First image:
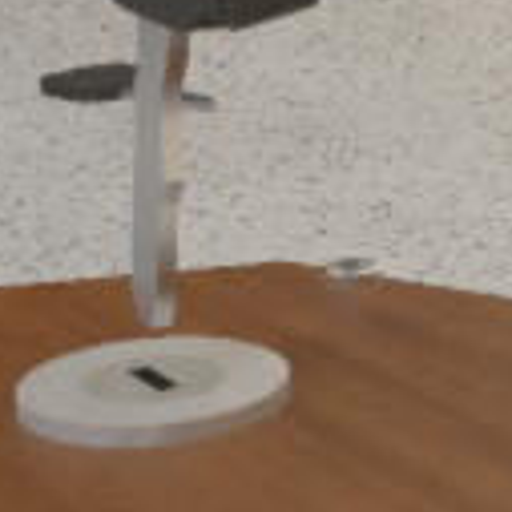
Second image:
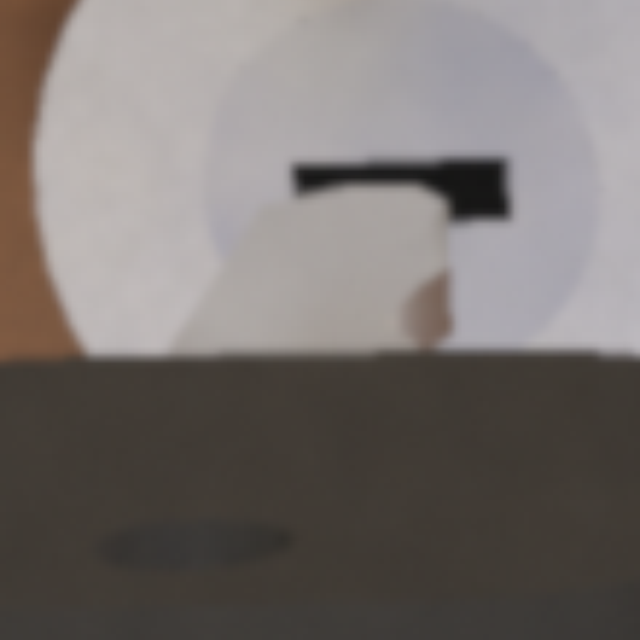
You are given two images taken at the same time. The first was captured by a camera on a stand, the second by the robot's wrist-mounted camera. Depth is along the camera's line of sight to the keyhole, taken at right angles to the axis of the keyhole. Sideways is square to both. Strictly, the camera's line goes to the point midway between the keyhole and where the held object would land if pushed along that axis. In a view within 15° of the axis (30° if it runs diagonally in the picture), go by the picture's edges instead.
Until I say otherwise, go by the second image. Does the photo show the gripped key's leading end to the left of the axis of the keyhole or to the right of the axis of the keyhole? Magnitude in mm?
0.2 mm left
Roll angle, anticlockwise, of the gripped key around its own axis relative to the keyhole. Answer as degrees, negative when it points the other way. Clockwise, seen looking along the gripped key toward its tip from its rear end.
-2
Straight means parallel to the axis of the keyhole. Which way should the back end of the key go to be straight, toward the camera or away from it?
Away from the camera, by 6°.
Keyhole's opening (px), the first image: [153, 379]
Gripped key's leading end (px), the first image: [155, 324]
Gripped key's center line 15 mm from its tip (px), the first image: [160, 154]
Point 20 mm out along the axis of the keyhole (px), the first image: [136, 154]
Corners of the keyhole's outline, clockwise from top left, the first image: [125, 371], [147, 366], [182, 387], [160, 392]
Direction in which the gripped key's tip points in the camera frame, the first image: [-0.06, 0.97, 0.22]
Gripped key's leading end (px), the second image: [383, 216]
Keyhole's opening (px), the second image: [401, 192]
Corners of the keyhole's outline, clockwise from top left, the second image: [290, 163], [508, 155], [512, 220], [296, 228]
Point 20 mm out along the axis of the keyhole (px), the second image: [323, 386]
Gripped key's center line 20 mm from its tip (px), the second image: [318, 353]
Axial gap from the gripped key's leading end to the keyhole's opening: 4.9 mm
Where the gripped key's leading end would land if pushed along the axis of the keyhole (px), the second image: [400, 175]
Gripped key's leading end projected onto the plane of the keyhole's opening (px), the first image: [159, 378]
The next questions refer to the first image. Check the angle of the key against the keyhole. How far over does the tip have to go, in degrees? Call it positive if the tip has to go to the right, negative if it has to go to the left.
+6°
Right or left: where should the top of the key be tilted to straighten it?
left
